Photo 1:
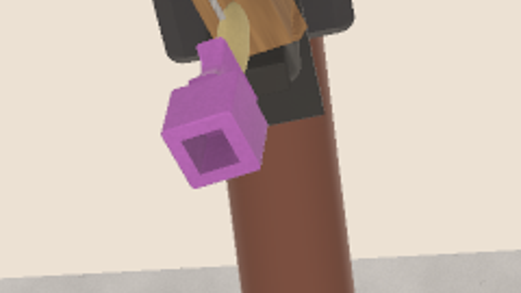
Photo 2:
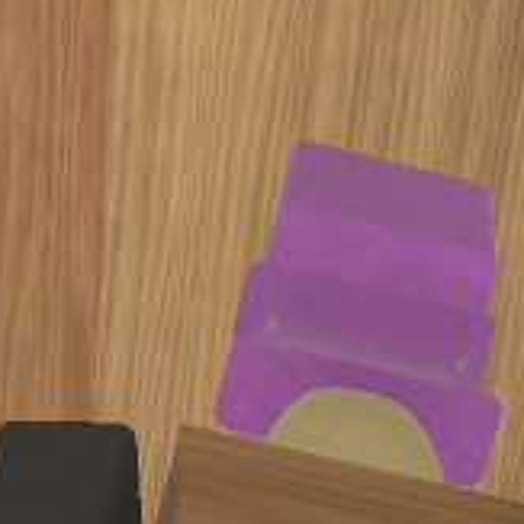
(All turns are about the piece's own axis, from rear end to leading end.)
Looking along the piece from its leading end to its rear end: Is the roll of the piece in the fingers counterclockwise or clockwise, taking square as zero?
Counterclockwise

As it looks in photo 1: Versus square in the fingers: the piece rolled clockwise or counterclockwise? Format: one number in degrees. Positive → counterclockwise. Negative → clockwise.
14

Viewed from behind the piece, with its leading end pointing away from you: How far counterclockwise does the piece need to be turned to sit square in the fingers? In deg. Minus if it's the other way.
14
